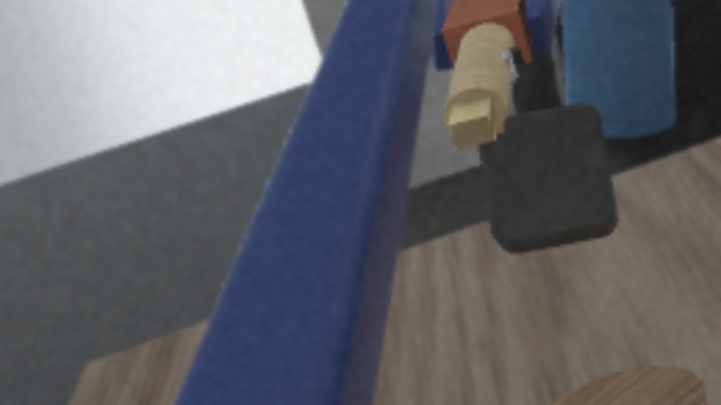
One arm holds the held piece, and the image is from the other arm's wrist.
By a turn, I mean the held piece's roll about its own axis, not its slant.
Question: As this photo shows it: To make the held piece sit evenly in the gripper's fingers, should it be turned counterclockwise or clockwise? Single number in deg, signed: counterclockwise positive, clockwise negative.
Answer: -5

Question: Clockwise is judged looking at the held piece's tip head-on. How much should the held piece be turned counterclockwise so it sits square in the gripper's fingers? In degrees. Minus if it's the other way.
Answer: -5
